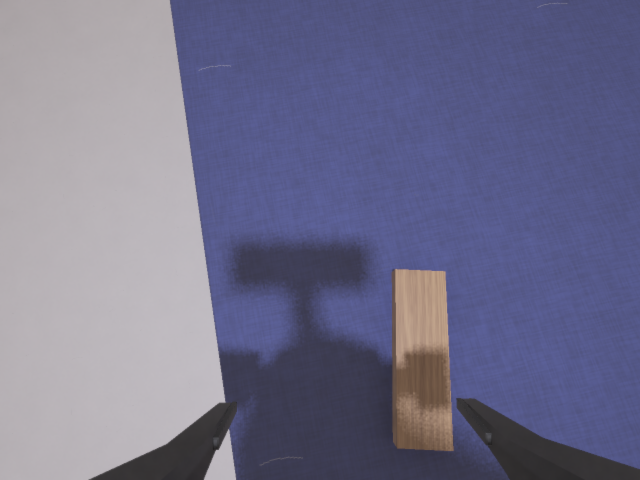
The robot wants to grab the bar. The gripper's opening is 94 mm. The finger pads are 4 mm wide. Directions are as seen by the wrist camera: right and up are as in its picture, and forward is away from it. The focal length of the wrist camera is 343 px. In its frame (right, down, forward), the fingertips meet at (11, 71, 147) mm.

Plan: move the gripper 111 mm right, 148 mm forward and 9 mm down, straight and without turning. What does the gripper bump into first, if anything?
The bar
